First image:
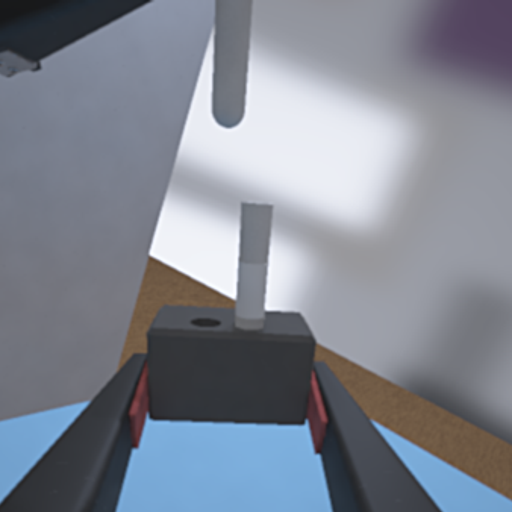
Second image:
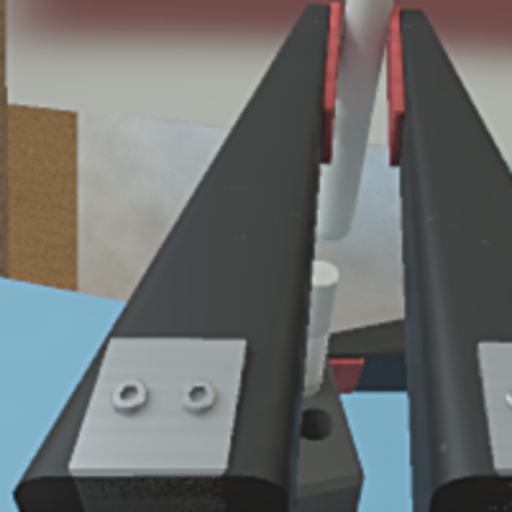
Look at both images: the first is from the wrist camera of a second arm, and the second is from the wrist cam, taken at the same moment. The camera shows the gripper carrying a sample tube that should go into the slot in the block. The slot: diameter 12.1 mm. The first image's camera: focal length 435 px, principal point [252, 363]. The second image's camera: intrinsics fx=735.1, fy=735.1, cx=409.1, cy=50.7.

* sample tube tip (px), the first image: [227, 128]
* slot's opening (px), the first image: [205, 322]
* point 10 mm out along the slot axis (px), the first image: [206, 297]
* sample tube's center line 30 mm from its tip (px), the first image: [233, 18]
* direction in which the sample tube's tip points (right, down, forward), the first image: [-0.08, 0.92, 0.39]
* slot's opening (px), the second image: [314, 424]
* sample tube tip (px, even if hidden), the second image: [330, 237]
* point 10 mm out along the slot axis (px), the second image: [318, 400]
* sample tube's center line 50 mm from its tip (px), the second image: [357, 77]
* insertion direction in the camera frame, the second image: [-0.17, 0.91, 0.37]
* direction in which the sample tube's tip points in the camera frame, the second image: [-0.18, 0.92, 0.35]
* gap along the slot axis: 68 mm
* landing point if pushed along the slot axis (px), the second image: [302, 411]
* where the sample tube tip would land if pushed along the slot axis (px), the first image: [219, 321]

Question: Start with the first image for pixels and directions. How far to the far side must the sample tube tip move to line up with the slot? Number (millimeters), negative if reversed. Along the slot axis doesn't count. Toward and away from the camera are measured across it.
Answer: -3

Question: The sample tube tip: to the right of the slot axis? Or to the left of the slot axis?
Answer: right

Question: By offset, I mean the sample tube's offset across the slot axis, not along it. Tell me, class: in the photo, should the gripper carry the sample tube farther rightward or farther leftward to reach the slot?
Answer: It should carry it farther leftward.

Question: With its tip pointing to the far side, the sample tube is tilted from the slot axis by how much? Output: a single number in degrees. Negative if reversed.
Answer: +1

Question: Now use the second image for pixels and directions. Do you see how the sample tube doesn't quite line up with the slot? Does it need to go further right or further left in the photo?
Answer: It needs to go further right.

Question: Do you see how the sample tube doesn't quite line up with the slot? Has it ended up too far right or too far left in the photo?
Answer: It's ended up too far left.
